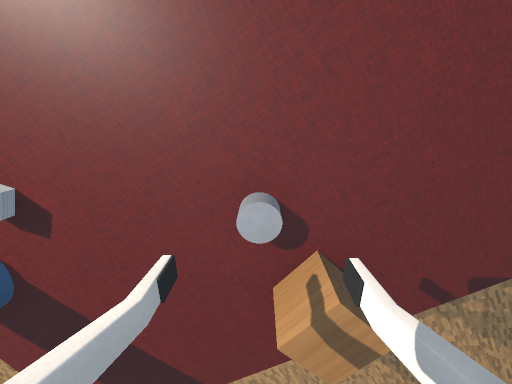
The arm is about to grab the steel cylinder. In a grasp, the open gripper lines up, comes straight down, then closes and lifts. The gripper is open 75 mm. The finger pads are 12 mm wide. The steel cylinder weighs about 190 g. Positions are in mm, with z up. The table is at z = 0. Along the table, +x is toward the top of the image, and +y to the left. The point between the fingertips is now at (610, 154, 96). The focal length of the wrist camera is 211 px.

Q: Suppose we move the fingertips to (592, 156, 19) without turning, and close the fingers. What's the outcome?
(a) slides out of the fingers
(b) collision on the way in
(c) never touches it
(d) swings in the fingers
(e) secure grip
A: e
